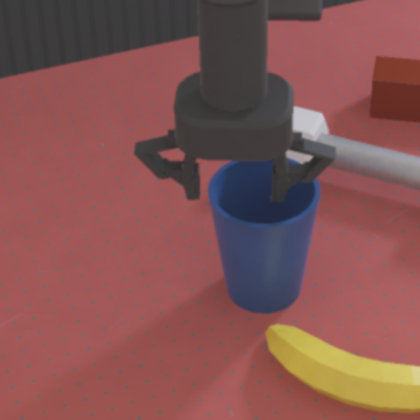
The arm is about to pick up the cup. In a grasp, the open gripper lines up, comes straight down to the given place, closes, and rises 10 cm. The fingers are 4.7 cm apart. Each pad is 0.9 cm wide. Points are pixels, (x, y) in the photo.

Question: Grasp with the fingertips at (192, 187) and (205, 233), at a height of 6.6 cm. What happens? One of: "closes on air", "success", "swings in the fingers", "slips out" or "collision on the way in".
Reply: collision on the way in
